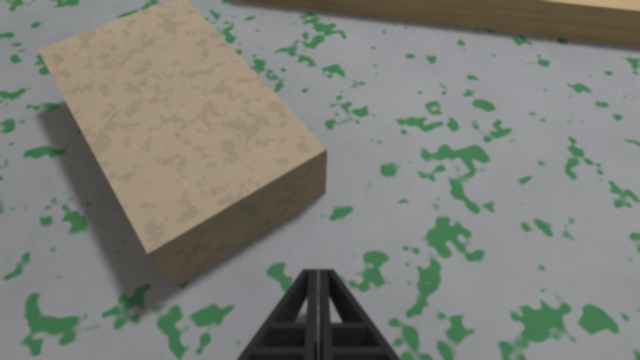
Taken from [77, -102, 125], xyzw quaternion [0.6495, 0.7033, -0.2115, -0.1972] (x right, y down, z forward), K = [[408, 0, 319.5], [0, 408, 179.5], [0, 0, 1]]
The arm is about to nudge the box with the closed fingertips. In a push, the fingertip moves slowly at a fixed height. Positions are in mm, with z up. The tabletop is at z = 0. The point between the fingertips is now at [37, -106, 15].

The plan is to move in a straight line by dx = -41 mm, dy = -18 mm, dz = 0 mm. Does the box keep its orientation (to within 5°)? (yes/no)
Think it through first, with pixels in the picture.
The push goes from [318, 280] to [273, 158].
In the picture, it goes mostly up.
The center of mass is at [179, 120].
The push's line passes right of the center of mass.
Pushing up, right of the center of mass, turns it counterclockwise.
Answer: no
